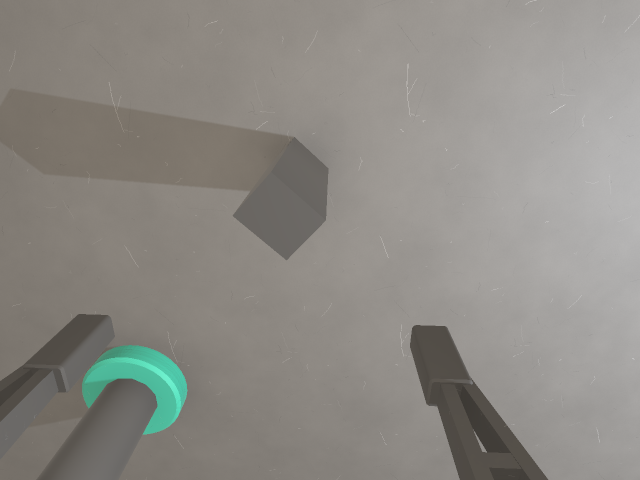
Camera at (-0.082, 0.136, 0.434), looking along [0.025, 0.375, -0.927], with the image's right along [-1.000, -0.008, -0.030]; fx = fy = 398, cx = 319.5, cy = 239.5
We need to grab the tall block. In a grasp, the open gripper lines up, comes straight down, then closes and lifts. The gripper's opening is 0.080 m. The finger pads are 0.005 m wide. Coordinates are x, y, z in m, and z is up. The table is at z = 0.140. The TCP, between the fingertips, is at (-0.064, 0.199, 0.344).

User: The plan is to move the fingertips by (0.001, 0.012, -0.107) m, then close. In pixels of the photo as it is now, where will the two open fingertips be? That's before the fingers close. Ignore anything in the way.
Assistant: (218, 228) and (369, 232)

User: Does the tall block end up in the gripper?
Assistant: No

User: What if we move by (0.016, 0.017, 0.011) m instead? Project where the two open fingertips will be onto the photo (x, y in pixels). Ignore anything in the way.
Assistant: (42, 403) and (348, 414)

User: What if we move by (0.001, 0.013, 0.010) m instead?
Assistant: (100, 389) and (410, 401)
